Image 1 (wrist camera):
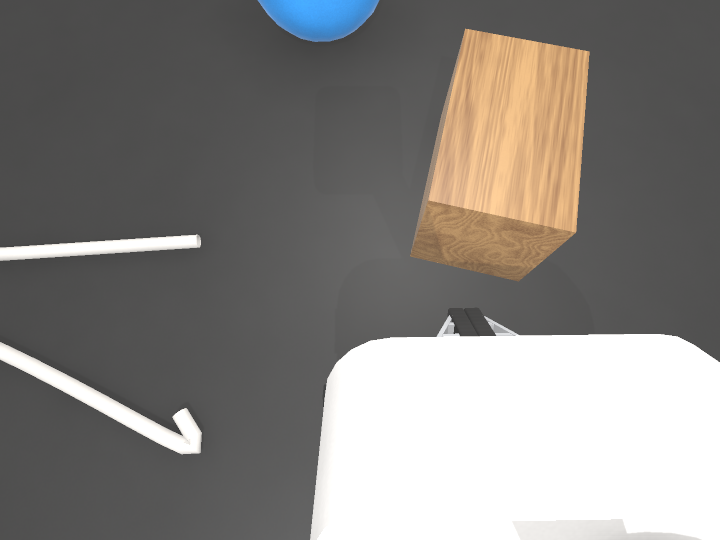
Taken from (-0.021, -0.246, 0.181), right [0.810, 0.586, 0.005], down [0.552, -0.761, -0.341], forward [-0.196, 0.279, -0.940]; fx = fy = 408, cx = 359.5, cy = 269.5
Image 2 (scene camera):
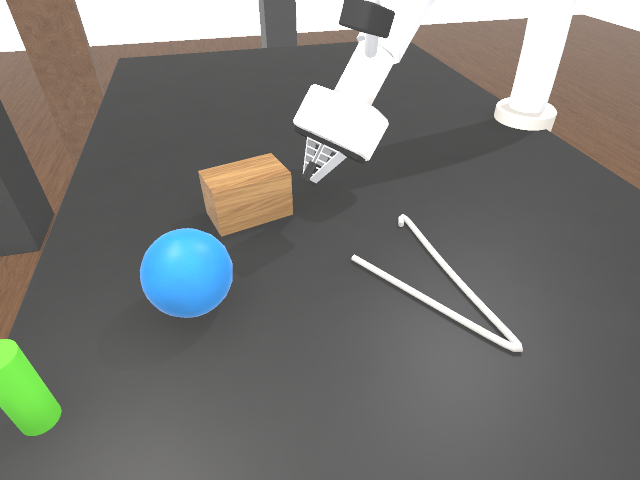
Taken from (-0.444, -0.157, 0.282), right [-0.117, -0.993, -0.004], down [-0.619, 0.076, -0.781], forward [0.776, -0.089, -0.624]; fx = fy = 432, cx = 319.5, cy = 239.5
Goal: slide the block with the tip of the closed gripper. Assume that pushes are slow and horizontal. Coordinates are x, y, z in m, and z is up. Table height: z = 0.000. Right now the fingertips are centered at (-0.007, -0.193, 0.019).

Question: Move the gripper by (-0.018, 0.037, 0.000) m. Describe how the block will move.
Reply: It slides along with almost no turn.
